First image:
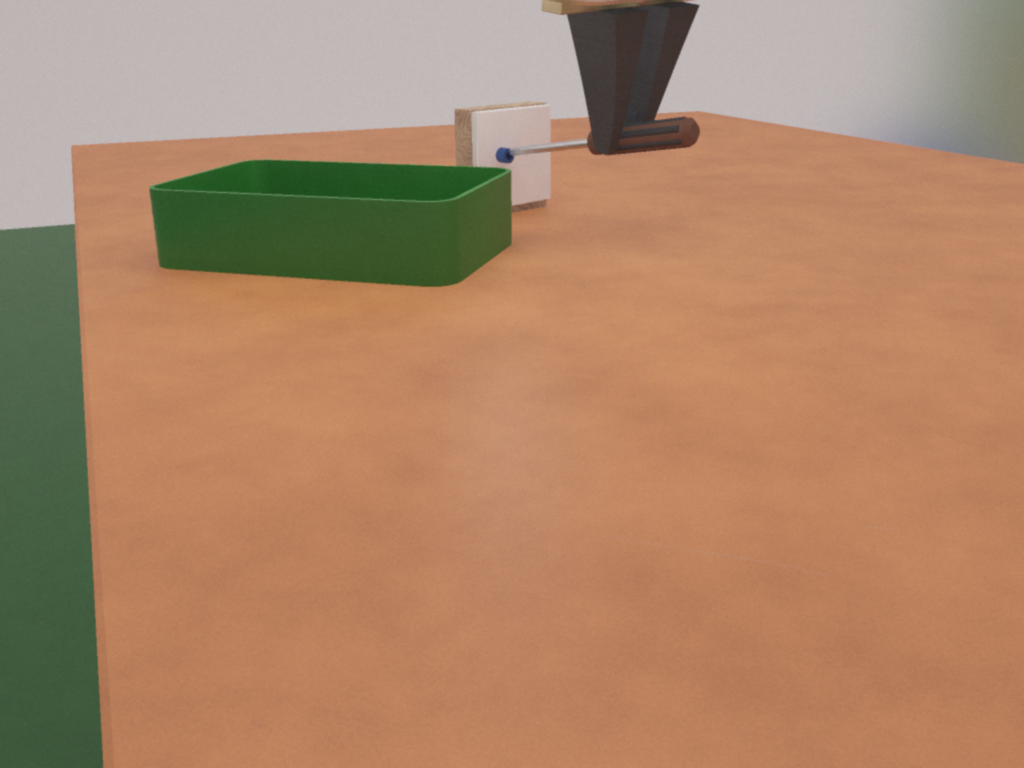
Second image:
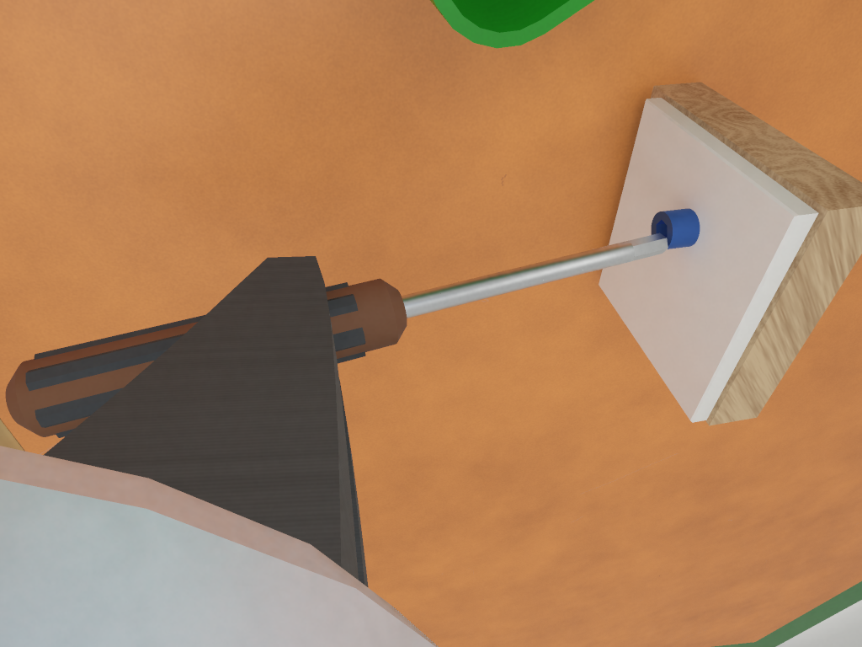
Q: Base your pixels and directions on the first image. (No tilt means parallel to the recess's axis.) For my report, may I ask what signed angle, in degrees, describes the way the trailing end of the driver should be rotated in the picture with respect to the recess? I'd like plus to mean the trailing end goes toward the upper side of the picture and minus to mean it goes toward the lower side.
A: -9°
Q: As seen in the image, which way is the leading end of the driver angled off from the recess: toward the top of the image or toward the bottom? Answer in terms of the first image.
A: bottom
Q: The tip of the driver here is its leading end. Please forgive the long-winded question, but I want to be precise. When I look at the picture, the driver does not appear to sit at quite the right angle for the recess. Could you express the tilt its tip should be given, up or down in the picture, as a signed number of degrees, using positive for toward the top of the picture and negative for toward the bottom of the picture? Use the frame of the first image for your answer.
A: +9°
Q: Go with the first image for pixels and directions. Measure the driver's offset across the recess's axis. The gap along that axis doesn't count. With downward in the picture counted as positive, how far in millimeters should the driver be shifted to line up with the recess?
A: +3 mm
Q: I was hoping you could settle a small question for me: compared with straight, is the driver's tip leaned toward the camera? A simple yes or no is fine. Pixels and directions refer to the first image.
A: No
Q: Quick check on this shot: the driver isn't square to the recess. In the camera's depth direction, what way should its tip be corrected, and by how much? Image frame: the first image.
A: Toward the camera, 2°
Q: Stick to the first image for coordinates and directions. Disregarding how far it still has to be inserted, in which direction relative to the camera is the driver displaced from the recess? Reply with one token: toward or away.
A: away
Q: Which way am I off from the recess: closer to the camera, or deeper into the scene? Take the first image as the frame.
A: Deeper into the scene.
